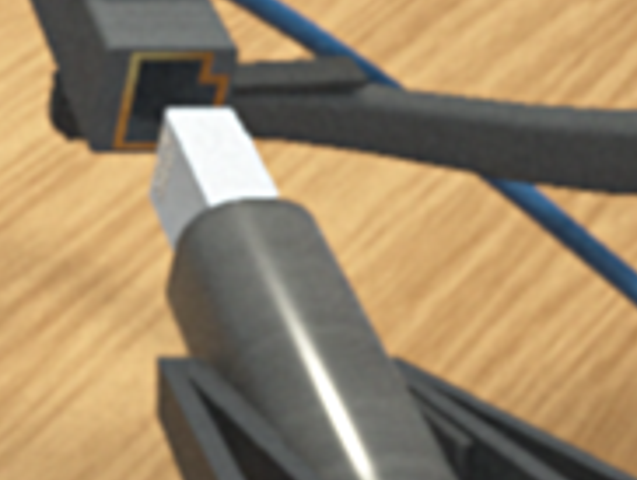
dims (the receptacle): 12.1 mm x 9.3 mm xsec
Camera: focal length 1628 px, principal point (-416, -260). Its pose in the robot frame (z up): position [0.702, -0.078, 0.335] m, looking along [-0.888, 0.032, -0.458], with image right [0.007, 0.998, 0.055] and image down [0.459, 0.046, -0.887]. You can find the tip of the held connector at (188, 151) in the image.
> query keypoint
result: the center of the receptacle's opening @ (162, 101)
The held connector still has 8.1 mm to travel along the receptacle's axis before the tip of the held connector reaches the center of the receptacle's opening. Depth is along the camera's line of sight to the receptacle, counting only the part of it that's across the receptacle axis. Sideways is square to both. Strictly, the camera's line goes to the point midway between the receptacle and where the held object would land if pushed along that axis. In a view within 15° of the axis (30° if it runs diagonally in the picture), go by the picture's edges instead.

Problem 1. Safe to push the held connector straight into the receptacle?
Yes. It's lined up and straight, so push it straight in.
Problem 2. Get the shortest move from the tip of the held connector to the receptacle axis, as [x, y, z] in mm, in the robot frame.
[0.0, -0.1, -0.2]
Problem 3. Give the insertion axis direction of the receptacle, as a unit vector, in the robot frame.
[-1.00, 0.00, 0.02]
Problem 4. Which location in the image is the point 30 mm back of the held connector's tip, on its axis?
(299, 388)
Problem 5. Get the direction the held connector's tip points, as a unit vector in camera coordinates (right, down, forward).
[0.00, -0.47, 0.88]
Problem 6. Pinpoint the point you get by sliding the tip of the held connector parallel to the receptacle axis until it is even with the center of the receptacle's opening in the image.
(163, 99)
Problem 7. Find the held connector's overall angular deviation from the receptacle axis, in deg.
0.3°
